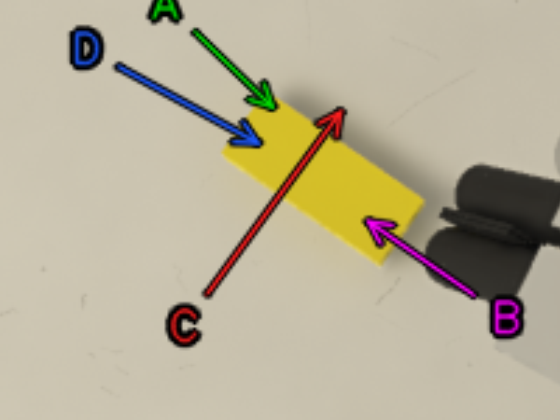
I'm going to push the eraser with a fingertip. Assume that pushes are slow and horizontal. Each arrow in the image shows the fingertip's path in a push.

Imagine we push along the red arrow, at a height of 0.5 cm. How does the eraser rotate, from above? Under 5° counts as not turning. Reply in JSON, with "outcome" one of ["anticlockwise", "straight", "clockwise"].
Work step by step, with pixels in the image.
The push goes from (207, 294) to (340, 112).
In the image, it goes mostly up.
The center of mass is at (323, 179).
The push's line passes left of the center of mass.
Pushing up, left of the center of mass, turns it clockwise.
Answer: {"outcome": "clockwise"}
